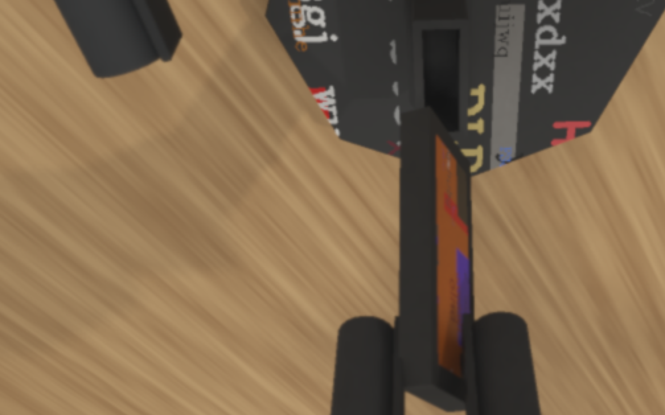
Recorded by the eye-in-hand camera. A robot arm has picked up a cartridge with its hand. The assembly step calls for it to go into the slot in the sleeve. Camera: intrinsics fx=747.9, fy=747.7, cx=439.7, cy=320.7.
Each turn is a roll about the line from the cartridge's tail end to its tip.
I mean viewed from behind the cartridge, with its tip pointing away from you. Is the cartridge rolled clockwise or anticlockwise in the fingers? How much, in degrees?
Anticlockwise, 22°
